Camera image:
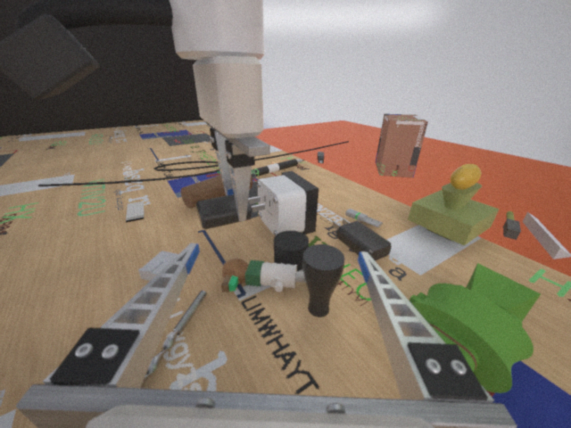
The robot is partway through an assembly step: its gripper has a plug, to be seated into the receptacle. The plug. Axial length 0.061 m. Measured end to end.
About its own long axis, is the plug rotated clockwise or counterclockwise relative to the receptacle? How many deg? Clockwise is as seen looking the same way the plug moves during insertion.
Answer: Hard to tell from this view: probably between 21° clockwise and 12° counterclockwise. A closer look or another angle would help.
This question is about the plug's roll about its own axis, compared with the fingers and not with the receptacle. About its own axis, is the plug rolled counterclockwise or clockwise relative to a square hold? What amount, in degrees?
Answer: Hard to tell from this view: probably between 20° clockwise and 13° counterclockwise. I'd look again from closer, or from another side.
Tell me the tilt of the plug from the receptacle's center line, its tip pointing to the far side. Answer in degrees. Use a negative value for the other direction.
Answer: 0
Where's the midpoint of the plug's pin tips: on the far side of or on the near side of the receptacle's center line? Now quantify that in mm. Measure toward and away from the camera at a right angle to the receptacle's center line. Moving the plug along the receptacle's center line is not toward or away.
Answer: Unclear from this view: somewhere between 11.0 mm to the near side and 2.0 mm to the far side. I'd look again from closer, or from another side.
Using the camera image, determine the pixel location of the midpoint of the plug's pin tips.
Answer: [262, 202]
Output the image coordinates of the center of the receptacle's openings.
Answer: [267, 201]
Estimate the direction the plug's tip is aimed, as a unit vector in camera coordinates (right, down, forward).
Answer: [0.90, -0.21, 0.39]
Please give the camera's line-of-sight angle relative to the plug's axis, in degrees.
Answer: 71°
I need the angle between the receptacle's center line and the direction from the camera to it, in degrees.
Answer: 70°
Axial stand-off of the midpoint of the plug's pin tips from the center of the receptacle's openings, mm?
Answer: 7.3 mm
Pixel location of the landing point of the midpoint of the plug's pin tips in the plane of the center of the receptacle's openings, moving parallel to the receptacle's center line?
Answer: [269, 201]
